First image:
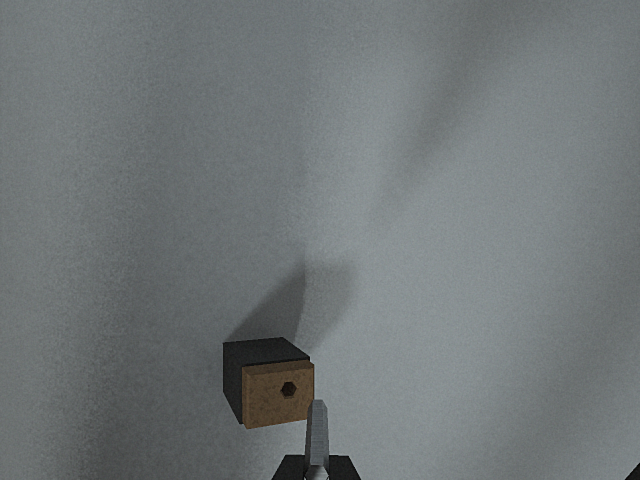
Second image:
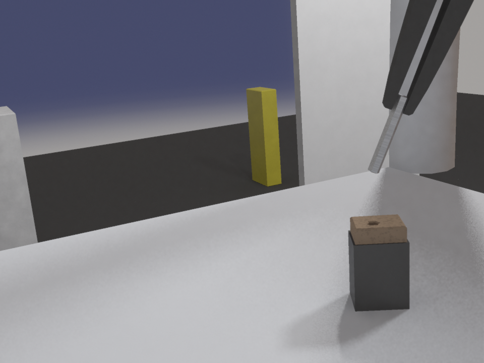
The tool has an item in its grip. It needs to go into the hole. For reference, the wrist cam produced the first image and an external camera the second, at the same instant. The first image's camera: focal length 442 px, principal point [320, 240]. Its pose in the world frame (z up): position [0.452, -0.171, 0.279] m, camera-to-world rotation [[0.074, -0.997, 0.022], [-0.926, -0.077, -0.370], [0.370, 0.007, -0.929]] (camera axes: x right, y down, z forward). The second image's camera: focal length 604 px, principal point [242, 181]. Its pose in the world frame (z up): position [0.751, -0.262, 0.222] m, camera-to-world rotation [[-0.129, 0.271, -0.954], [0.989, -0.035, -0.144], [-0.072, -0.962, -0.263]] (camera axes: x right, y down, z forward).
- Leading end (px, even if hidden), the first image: [317, 407]
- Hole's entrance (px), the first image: [289, 389]
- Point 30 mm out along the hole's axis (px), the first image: [313, 414]
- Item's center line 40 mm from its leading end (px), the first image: [316, 460]
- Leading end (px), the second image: [373, 171]
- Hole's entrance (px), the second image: [372, 223]
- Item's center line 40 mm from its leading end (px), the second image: [397, 108]
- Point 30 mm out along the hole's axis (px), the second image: [371, 176]
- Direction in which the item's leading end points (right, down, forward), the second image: [-0.30, 0.91, 0.29]
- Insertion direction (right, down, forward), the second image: [0.07, 0.96, 0.26]
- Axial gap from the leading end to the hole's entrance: 34.1 mm
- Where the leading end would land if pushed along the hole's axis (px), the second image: [373, 225]
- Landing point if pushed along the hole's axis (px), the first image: [289, 379]
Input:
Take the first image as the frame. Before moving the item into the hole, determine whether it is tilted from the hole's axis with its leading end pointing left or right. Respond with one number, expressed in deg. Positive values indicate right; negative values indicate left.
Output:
22
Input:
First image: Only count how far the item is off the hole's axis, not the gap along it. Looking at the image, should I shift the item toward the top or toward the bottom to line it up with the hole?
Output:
Shift it toward the bottom of the image.
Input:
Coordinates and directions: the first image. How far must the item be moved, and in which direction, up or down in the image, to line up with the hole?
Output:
4.3 mm down
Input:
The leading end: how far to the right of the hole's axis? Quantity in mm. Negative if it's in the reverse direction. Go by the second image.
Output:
0.7
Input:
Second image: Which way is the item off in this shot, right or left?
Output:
It's off to the right.
